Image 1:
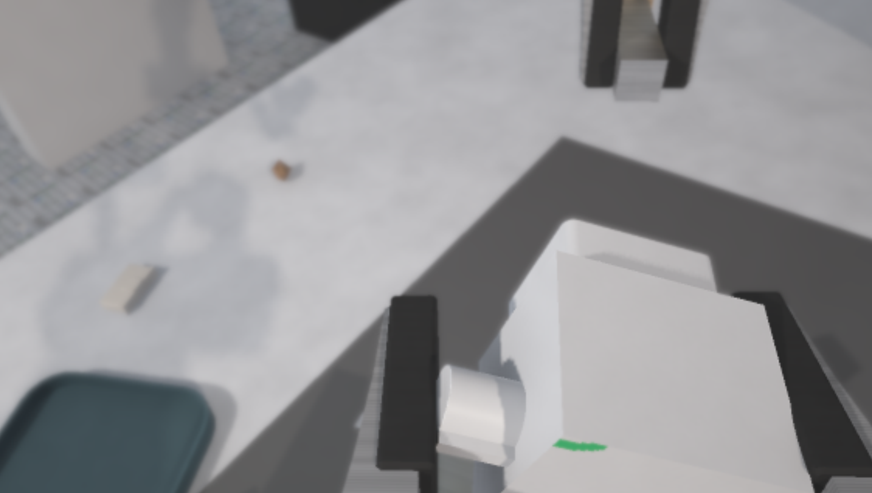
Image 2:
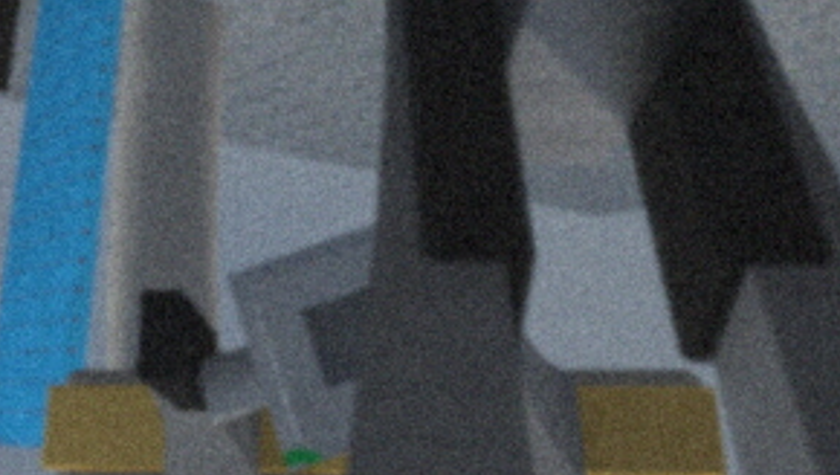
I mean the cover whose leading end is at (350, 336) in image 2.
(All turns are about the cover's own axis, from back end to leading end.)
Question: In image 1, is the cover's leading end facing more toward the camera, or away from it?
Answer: Away
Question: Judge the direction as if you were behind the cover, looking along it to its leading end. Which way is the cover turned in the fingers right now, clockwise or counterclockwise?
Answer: Clockwise
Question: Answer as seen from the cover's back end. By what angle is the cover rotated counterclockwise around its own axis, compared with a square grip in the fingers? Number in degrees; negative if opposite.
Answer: -18
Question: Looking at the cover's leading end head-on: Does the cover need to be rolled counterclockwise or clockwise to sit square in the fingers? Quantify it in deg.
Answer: 18 deg clockwise
